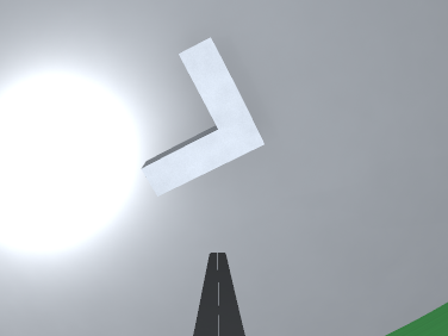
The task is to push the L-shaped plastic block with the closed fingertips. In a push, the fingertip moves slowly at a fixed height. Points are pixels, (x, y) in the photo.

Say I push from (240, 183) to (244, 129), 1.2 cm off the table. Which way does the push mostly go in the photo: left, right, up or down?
up

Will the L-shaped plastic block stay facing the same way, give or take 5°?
No.
